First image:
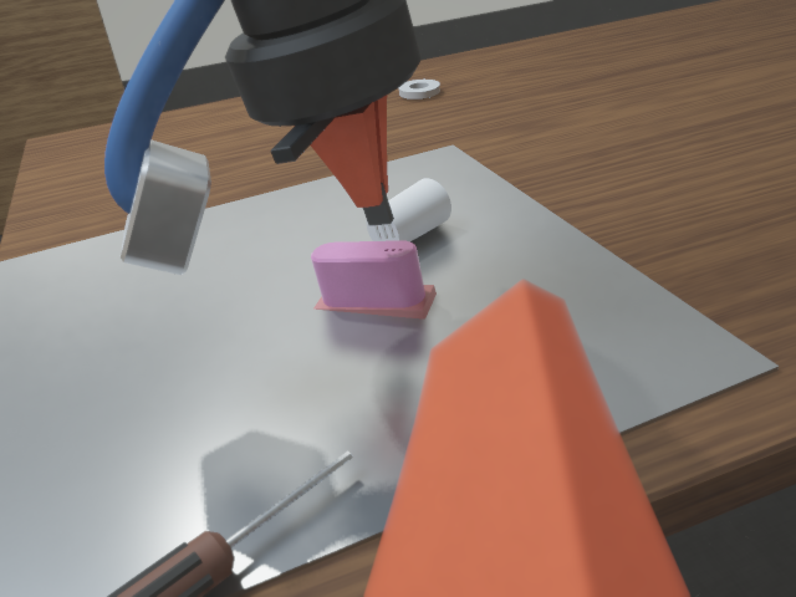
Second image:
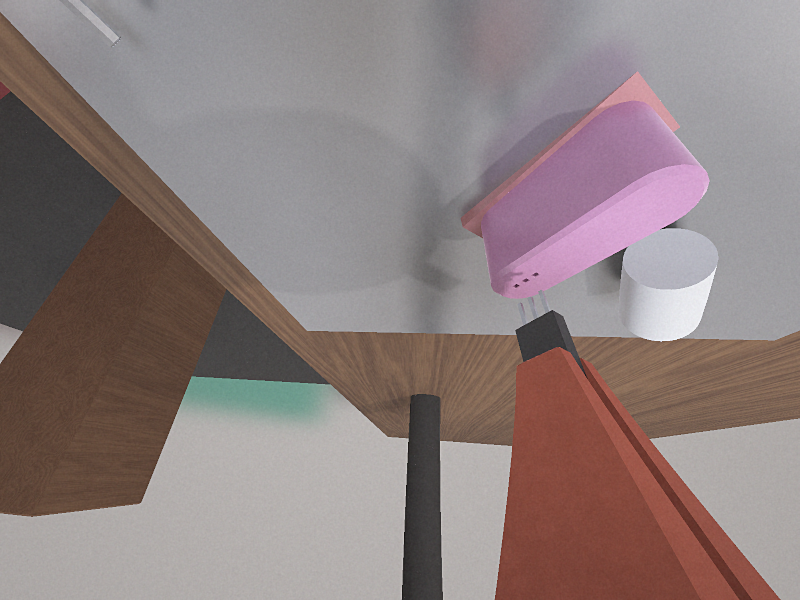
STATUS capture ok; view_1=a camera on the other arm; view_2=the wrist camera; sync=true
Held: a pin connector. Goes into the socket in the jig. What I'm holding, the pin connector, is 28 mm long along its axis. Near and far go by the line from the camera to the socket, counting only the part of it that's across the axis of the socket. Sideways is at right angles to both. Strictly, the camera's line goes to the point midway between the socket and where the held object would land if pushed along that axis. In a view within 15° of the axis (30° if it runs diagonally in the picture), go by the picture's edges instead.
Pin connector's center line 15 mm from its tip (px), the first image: (377,210)
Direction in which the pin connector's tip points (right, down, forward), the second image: [0.01, -0.78, 0.62]
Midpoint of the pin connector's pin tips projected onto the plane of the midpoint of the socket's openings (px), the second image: (524,276)
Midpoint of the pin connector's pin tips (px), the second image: (530,297)
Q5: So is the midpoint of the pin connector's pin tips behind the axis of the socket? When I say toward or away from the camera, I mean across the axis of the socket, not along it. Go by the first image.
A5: No
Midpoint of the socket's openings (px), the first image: (393,249)
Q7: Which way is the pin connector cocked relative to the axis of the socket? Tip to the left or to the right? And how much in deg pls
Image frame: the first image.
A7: Right, 5.7°
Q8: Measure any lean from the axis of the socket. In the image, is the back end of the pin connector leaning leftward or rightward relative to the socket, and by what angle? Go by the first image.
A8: Leftward, 5.7°
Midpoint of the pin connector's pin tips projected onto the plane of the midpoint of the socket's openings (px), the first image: (389,251)
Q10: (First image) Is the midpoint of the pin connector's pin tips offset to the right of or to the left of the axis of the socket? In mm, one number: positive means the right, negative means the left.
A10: -1.8
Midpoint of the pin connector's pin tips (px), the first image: (386,238)
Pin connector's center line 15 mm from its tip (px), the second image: (544,343)
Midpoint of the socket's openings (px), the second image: (525,280)
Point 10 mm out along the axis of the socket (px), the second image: (532,309)
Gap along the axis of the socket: 7.4 mm
